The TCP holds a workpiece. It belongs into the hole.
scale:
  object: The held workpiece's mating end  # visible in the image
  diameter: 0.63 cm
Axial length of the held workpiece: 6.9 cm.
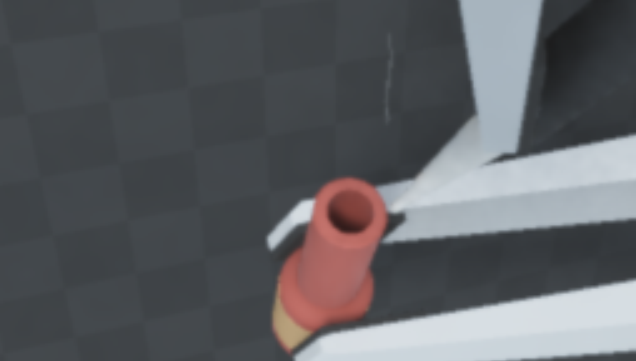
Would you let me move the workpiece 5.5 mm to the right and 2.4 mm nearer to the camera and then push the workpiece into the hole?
No. That move goes the wrong way. Swing the workpiece's rear end 15° to the left and 6° nearer to the camera, pivoting on its tip. Move the workpiece 5.5 mm to the left and 2.4 mm nearer to the camera. Then push it straight in.
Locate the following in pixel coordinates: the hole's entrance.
(350, 212)
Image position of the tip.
(394, 207)
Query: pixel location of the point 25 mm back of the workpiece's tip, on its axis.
(480, 140)
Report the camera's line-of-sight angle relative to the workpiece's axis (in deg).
32
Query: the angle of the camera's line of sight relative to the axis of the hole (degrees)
21
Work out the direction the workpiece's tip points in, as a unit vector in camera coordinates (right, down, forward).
[-0.46, 0.29, 0.84]
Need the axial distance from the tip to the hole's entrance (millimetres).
1.3
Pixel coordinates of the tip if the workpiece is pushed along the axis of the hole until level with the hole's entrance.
(392, 211)
